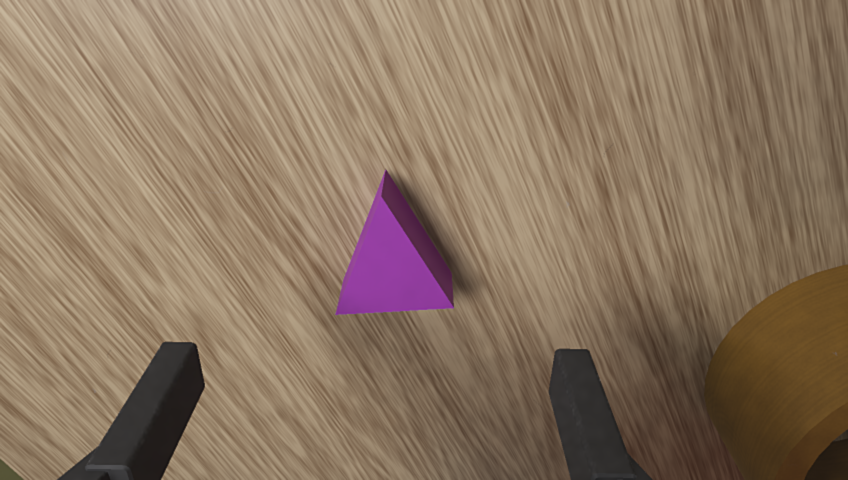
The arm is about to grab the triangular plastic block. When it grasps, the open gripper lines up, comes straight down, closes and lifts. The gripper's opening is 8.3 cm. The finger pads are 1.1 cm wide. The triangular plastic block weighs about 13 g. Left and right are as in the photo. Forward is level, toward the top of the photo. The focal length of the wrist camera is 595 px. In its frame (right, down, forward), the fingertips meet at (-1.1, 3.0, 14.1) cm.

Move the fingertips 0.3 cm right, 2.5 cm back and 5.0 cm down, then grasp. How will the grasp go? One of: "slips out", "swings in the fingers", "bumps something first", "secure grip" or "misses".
misses

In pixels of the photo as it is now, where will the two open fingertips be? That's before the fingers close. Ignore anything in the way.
(276, 325) and (526, 329)

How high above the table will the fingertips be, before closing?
1.0 cm

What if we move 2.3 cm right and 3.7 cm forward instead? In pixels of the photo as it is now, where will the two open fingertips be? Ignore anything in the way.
(279, 226) and (677, 234)

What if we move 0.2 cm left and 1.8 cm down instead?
(216, 319) and (530, 324)
